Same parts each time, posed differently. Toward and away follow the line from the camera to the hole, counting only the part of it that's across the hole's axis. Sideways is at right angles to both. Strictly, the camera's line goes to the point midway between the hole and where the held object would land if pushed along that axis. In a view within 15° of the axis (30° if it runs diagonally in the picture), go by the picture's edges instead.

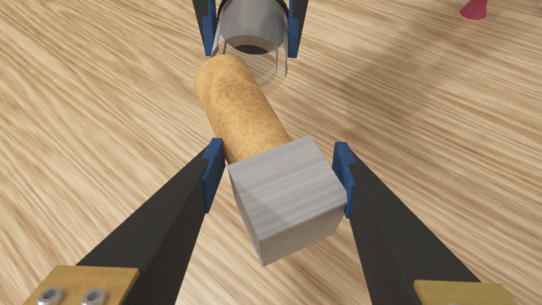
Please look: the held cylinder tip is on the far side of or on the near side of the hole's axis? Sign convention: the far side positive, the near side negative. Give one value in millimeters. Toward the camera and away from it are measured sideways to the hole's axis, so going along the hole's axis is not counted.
4
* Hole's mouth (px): [249, 68]
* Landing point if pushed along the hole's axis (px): [222, 69]
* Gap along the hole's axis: 7 mm

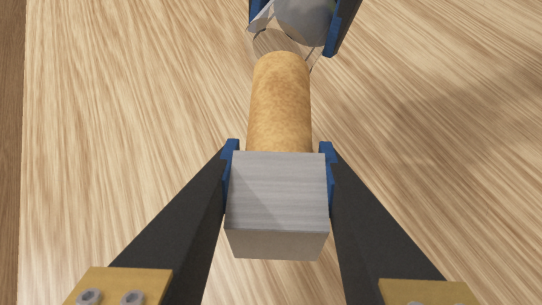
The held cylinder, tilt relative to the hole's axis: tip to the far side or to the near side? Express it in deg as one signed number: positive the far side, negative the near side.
13
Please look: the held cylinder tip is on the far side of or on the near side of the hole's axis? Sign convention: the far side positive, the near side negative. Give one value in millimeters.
3
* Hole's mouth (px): [277, 53]
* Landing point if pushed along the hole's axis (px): [286, 65]
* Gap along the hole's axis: 7 mm

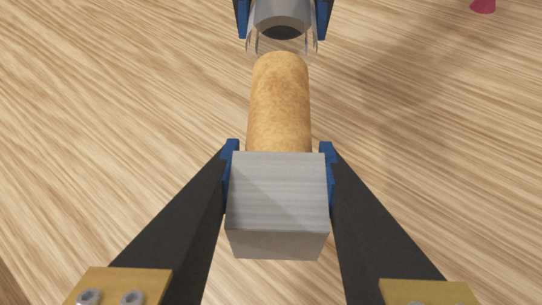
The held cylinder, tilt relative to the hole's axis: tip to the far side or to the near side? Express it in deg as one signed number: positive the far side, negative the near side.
0
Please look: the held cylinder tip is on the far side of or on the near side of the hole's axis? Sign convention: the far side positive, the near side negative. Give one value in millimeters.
0
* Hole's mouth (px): [281, 49]
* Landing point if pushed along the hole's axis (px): [281, 49]
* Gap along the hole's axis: 22 mm

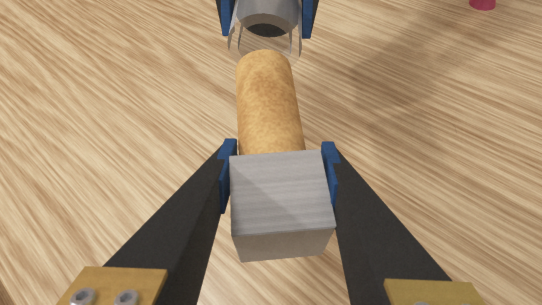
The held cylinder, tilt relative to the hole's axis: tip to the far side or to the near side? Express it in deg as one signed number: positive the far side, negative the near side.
1
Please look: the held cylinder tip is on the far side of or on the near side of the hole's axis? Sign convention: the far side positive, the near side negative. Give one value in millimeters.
2
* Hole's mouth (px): [264, 47]
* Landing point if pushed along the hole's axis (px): [265, 50]
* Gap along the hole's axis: 18 mm
